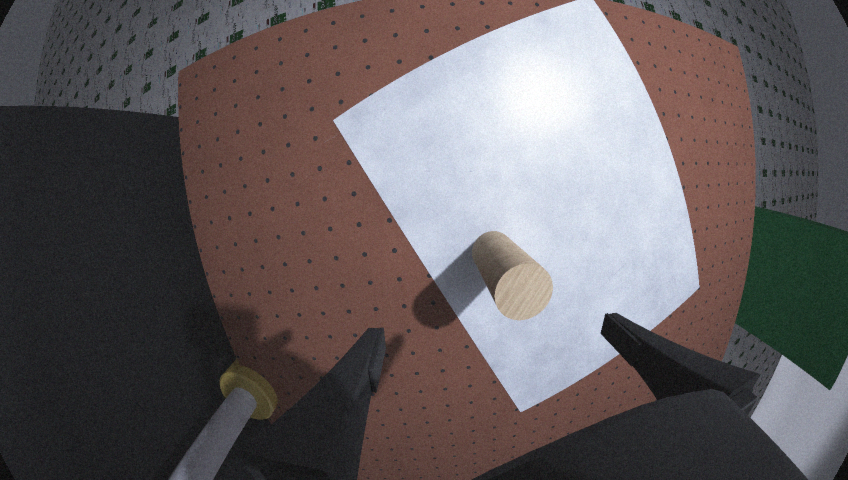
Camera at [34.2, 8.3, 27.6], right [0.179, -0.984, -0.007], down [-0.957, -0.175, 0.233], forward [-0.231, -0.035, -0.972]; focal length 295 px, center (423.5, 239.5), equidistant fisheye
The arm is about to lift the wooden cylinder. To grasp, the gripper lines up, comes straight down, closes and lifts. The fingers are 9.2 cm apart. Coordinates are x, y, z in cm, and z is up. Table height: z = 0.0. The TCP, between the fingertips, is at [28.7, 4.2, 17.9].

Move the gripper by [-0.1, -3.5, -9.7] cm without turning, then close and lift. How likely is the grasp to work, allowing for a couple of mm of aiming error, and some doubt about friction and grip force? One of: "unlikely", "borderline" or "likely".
likely

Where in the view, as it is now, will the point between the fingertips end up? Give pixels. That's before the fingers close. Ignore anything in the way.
[515, 269]

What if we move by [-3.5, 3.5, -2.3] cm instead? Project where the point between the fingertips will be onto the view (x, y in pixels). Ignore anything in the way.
[405, 359]

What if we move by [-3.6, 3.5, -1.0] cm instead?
[402, 376]
